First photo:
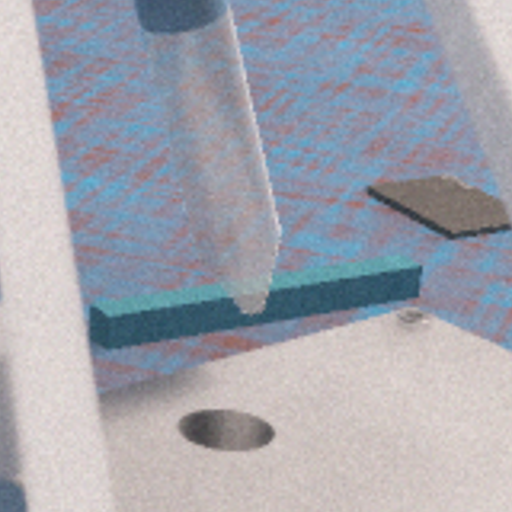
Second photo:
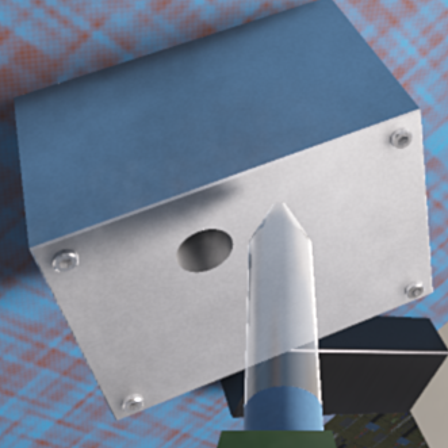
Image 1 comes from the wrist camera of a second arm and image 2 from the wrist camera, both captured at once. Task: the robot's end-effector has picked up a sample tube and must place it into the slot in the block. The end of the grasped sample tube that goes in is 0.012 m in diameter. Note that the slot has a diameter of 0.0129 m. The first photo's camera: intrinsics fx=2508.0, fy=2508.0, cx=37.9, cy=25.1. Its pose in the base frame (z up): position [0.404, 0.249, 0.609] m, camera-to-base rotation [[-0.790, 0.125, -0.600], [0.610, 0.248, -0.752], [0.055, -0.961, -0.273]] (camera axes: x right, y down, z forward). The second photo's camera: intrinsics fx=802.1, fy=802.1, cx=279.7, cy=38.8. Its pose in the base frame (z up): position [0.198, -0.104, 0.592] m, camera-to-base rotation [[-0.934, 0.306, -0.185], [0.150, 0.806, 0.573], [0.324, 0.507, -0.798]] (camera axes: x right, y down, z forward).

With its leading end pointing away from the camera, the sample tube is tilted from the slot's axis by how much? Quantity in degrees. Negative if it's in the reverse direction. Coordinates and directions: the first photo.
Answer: 9
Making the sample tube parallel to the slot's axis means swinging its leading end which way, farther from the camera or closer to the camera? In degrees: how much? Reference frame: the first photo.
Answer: Closer, 9 degrees
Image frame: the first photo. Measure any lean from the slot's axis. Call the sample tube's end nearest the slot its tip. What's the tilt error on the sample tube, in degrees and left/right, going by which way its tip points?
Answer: 16° right
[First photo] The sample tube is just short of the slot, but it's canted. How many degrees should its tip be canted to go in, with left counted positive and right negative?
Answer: +16°
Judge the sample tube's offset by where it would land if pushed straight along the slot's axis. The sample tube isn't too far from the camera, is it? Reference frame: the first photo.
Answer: Yes, it is.
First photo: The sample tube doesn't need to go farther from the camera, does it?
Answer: No, it doesn't.
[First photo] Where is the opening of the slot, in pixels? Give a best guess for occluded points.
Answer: (225, 429)
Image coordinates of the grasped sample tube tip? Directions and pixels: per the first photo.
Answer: (253, 308)
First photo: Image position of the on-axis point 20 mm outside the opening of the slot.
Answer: (237, 286)
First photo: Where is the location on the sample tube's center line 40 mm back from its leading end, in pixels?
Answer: (192, 49)
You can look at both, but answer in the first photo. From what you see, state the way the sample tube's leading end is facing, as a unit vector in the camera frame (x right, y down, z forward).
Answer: [0.23, 0.89, 0.38]
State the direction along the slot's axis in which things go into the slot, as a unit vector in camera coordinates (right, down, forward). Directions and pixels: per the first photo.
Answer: [-0.05, 0.96, 0.27]
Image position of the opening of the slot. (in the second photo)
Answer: (204, 250)
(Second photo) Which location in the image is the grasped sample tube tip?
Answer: (278, 207)
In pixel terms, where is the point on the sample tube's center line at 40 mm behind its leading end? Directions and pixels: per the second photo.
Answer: (282, 380)
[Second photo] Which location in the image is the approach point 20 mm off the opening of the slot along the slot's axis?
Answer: (230, 323)
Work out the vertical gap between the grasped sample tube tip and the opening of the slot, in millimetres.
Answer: 8.6 mm
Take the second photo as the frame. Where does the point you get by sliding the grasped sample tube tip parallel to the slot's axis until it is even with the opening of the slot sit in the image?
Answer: (265, 180)
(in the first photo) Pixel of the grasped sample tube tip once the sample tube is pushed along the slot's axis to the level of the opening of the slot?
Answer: (248, 366)
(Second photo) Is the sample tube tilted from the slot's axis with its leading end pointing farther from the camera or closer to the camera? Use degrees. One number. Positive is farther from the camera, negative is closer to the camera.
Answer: 6
